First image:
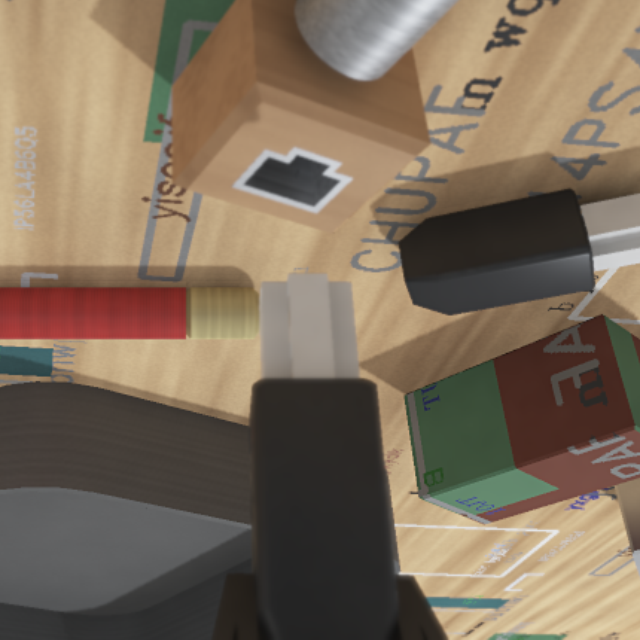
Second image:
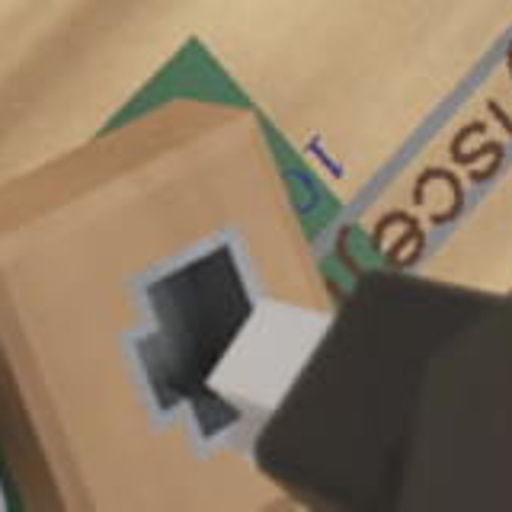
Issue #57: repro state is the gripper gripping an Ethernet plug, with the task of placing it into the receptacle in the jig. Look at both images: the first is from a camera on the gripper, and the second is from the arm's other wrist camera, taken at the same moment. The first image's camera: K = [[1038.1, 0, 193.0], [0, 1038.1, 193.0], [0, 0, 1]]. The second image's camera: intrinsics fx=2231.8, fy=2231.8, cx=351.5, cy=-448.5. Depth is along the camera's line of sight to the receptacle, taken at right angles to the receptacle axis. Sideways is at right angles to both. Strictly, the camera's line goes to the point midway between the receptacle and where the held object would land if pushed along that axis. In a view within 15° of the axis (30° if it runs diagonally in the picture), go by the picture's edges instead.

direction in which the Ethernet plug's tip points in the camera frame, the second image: [-0.42, 0.19, 0.89]
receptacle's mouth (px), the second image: x=215, y=340
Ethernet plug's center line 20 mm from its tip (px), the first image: x=312, y=438
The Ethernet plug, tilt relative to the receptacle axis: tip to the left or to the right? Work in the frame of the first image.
right
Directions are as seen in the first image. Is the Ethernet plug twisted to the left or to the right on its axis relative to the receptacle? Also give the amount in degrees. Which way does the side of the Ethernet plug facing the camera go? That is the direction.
28° left
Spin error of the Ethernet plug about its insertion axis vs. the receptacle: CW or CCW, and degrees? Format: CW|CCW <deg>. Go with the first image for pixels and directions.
CCW 28
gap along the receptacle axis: 19.0 mm
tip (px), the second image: x=296, y=391
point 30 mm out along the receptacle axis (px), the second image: x=369, y=410
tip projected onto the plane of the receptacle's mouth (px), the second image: x=206, y=348
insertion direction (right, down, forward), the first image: [-0.01, -0.80, 0.60]
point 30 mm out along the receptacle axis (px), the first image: x=308, y=371
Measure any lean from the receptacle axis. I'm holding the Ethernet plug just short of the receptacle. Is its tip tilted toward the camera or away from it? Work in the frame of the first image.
Toward the camera.
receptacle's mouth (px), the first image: x=292, y=182
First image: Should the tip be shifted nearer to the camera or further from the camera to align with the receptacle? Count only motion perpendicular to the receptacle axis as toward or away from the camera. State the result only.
further
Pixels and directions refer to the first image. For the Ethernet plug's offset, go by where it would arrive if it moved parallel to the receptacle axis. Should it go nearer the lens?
No
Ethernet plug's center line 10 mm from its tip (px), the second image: x=359, y=413
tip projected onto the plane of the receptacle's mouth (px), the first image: x=294, y=178
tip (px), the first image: x=304, y=292
